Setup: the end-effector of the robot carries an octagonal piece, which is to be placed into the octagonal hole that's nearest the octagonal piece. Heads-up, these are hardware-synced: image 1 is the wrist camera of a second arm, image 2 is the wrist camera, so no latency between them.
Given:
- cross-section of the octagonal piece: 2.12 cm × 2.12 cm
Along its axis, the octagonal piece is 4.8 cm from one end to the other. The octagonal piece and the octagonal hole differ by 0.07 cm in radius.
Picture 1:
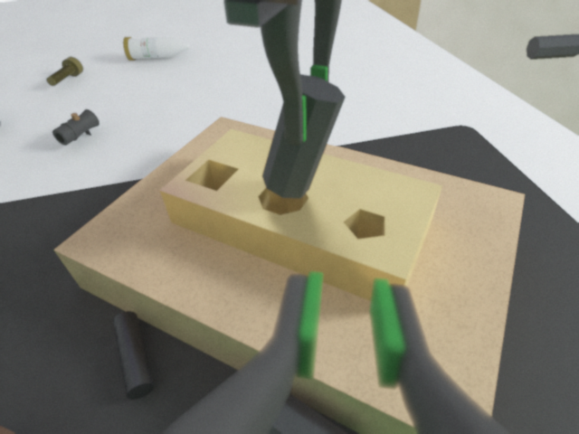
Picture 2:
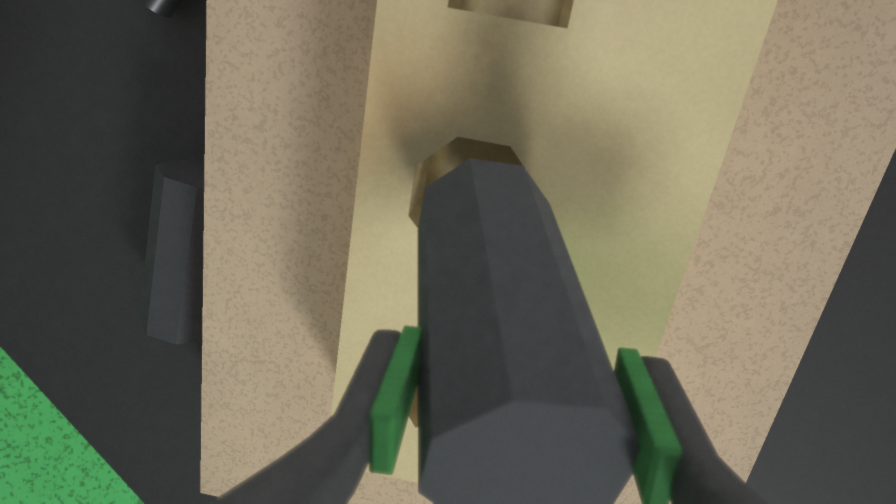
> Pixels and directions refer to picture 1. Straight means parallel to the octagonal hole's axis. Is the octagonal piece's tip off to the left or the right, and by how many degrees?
The left, 18°
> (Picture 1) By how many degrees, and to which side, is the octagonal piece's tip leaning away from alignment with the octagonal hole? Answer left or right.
18 degrees, left
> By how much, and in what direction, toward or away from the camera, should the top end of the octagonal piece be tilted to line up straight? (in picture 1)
2° toward the camera
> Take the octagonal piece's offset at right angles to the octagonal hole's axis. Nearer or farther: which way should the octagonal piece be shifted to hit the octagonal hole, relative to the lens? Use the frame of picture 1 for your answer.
Nearer
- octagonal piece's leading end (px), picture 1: x=285, y=183
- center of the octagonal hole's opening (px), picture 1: x=283, y=197
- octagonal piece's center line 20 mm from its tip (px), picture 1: x=297, y=147
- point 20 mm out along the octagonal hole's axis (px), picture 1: x=280, y=163
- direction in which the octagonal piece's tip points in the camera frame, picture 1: [-0.28, 0.72, 0.63]
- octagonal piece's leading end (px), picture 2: x=482, y=218
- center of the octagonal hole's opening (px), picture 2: x=472, y=202
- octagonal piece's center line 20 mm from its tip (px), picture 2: x=496, y=294
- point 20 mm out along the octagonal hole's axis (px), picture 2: x=464, y=236
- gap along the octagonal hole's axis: 7 mm
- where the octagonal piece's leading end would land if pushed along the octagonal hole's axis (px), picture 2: x=484, y=207
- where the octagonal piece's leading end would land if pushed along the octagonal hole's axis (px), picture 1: x=286, y=194
